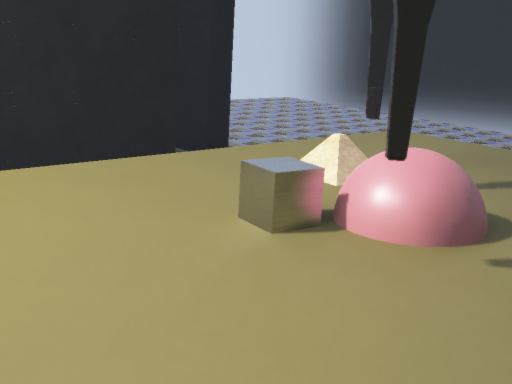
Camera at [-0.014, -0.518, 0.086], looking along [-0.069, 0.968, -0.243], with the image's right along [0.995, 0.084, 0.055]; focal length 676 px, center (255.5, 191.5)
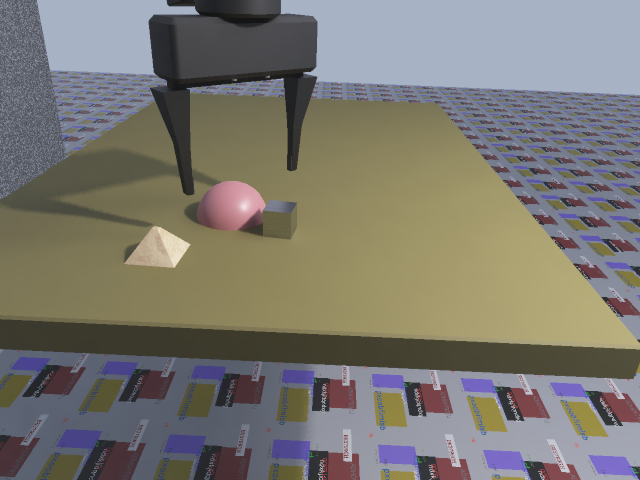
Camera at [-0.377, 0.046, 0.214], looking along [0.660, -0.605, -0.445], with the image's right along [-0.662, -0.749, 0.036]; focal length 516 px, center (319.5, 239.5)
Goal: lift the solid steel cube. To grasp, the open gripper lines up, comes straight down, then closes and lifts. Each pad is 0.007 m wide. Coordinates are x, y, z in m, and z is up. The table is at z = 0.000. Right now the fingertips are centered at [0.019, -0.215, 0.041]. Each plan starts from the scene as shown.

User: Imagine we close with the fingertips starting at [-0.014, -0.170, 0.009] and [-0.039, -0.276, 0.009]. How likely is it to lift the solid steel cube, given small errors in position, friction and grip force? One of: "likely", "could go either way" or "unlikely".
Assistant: likely

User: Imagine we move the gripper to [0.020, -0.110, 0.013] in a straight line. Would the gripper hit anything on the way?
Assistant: Yes

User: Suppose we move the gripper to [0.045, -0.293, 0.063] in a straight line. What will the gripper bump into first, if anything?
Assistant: Nothing
